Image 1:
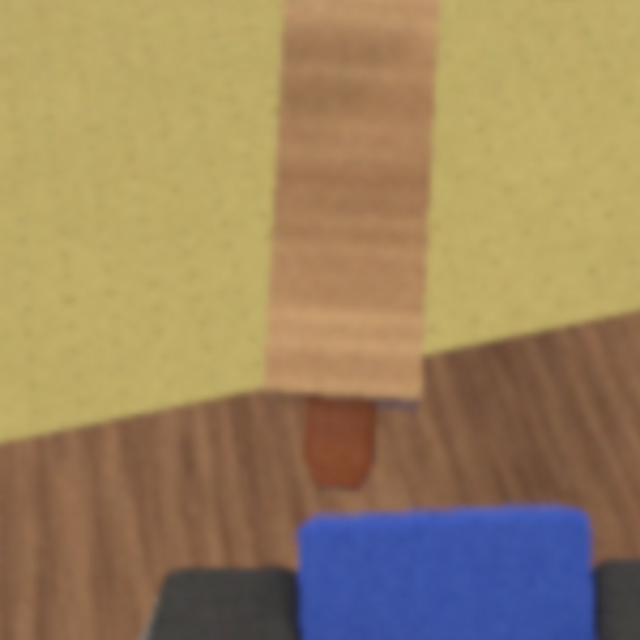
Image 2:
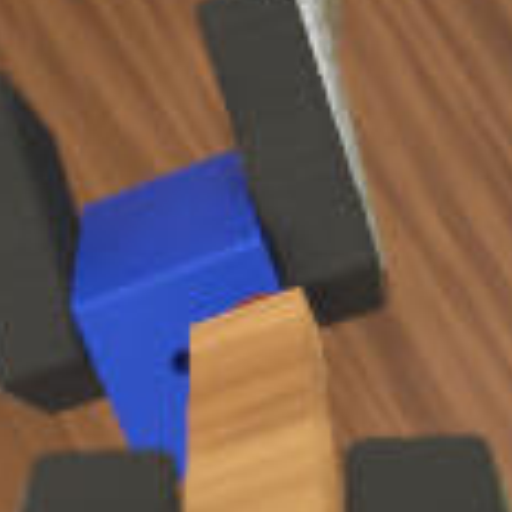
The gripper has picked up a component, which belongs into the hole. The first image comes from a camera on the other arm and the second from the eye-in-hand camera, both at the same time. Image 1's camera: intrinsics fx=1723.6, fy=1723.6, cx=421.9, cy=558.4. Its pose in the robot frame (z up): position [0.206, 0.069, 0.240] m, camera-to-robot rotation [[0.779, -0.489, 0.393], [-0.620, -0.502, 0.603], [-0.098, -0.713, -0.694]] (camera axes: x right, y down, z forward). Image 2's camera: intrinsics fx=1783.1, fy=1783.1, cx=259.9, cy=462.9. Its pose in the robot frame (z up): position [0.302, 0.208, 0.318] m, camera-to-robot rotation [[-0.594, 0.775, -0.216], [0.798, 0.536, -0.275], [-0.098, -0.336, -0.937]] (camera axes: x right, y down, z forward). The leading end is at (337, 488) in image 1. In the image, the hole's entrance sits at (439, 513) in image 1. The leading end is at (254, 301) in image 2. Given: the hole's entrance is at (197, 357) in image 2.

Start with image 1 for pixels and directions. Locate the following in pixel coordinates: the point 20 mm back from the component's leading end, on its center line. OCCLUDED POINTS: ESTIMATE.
(351, 215)

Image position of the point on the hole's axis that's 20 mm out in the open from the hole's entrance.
(427, 242)

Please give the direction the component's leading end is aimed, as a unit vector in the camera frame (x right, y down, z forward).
[-0.05, 1.00, -0.08]

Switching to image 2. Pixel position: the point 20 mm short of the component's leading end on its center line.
(258, 394)

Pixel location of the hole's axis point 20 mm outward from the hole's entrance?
(205, 422)

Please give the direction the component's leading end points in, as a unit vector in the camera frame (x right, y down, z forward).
[-0.02, -0.49, 0.87]

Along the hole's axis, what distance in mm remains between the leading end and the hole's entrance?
2 mm

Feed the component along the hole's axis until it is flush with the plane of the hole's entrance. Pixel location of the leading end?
(252, 296)

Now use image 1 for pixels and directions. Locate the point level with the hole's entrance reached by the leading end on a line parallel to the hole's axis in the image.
(339, 518)

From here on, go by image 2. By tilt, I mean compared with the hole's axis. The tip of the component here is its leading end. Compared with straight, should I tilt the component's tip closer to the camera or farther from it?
Farther from the camera.

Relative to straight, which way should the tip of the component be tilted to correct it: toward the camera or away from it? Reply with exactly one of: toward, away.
away

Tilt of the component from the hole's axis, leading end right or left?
right

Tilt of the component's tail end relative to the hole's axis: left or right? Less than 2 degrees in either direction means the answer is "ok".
left

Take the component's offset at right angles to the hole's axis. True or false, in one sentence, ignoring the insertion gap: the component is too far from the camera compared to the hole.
False, it is not too far from the camera.

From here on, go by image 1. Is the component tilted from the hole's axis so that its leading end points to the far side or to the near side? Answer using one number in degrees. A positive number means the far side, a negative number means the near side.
-7

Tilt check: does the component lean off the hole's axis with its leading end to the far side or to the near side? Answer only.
near side

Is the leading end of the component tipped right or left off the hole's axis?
left
